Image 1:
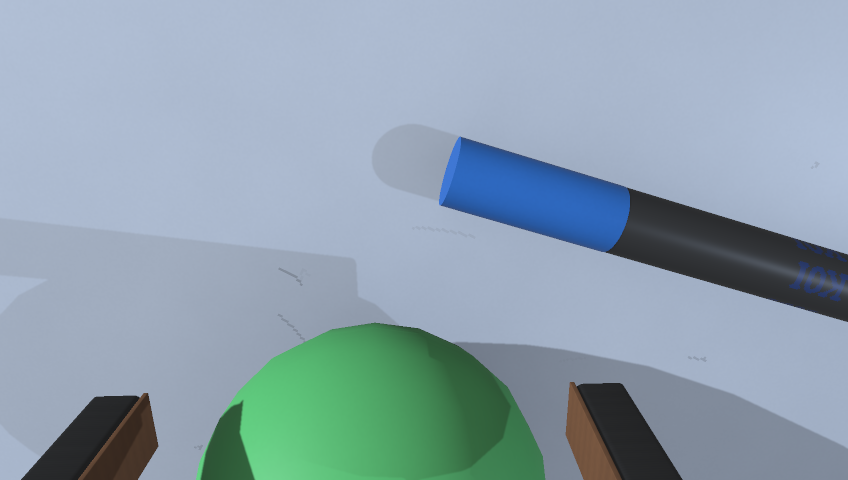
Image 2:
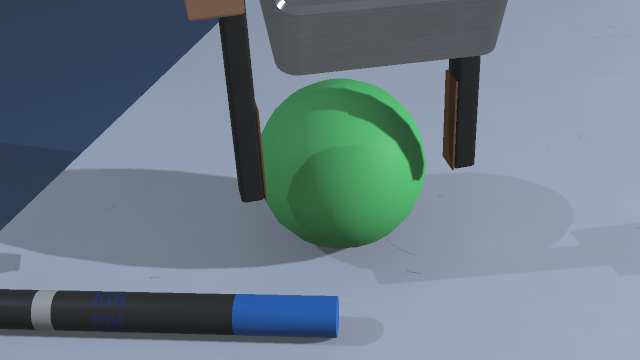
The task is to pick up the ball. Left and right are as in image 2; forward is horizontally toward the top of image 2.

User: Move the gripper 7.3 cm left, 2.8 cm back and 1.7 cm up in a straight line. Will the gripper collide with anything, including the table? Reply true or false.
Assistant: true
